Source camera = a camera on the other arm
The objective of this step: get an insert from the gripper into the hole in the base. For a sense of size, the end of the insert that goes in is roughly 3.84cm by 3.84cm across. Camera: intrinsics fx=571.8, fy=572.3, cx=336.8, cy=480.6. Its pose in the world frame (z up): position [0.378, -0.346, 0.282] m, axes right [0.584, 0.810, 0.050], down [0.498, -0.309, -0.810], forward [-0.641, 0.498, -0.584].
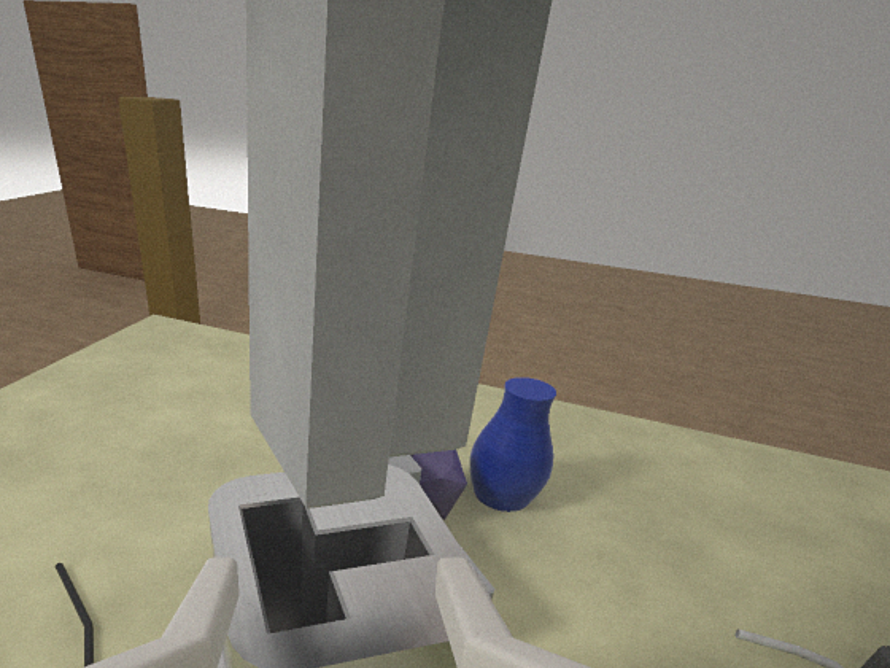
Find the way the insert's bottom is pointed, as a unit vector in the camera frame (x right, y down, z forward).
[-0.06, 0.87, 0.49]
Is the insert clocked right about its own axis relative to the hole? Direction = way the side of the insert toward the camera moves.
yes
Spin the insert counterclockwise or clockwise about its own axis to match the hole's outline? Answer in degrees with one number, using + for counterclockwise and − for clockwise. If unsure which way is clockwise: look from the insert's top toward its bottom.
-5
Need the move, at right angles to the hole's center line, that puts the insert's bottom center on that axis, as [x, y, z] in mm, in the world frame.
[-5.2, -1.1, 0.0]
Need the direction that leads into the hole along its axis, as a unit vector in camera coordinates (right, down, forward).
[-0.05, 0.81, 0.58]
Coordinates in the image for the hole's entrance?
(340, 547)
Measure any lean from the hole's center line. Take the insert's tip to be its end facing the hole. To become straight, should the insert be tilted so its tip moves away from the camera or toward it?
It should be tilted so its tip moves away from the camera.
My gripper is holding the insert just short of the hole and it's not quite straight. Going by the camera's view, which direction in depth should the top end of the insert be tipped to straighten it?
Toward the camera
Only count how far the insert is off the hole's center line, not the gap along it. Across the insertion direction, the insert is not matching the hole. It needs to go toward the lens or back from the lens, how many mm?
Back from the lens, 3.3 mm.
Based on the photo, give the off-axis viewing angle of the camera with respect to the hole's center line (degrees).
48°
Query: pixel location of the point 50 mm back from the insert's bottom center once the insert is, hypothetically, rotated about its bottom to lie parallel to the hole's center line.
(395, 163)
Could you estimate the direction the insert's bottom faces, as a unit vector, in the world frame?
[0.08, -0.08, -0.99]
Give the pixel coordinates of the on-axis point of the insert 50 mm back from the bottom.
(396, 161)
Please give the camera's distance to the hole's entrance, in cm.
13.5 cm
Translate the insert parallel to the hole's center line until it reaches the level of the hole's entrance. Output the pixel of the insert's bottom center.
(357, 558)
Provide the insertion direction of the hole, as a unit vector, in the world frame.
[0.00, 0.00, -1.00]
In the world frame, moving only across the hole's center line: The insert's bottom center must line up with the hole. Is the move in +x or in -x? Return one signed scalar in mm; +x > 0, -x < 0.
-5.2
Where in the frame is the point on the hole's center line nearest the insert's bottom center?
(347, 439)
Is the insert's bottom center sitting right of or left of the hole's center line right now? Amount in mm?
right, 4.1 mm
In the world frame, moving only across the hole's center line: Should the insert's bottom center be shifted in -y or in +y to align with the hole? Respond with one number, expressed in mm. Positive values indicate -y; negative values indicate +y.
+1.1
